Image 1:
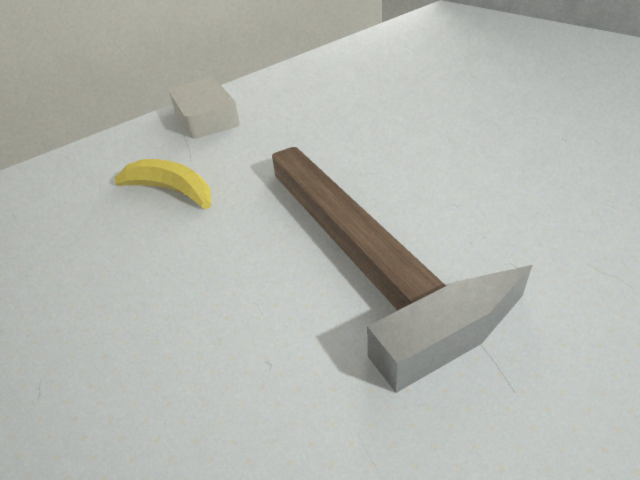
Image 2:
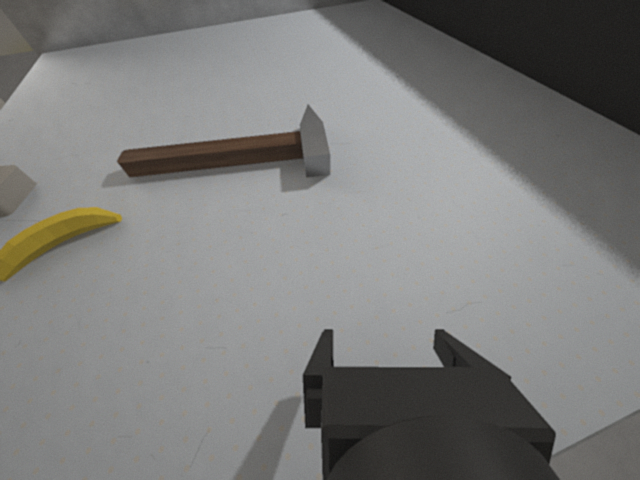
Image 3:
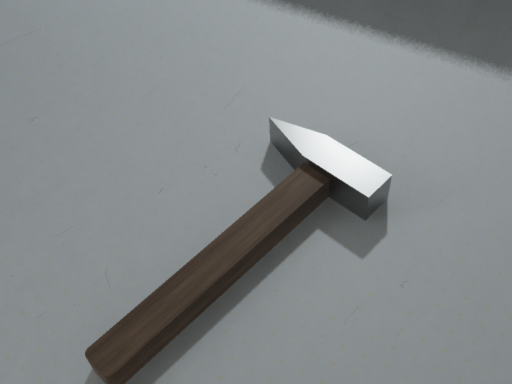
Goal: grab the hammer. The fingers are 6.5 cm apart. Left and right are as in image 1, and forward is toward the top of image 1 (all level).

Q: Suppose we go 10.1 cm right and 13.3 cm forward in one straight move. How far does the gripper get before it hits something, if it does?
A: All the way
